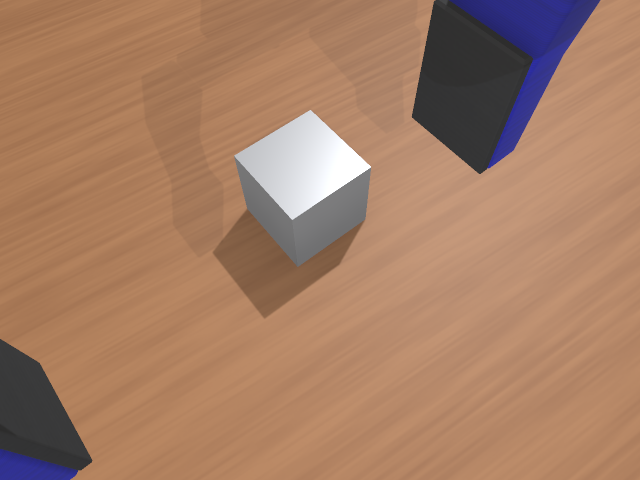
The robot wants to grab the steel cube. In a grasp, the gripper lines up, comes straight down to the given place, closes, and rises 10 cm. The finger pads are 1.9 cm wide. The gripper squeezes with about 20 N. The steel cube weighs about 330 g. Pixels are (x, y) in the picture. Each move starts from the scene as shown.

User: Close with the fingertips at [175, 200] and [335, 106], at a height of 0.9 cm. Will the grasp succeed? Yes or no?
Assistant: No

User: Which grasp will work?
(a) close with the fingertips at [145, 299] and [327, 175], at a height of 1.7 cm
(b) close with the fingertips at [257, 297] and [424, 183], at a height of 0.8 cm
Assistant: (b)

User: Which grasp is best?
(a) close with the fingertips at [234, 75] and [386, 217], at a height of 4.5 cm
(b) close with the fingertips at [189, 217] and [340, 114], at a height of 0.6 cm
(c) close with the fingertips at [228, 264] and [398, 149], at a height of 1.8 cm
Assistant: (c)

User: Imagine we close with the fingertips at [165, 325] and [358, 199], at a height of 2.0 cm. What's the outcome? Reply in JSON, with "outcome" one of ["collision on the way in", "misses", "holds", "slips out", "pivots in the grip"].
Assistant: {"outcome": "collision on the way in"}

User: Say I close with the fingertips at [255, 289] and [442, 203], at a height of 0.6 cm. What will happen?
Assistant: It slips out as the fingers close.

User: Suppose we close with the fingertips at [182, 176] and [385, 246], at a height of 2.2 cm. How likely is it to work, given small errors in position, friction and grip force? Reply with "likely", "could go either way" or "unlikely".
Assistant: could go either way
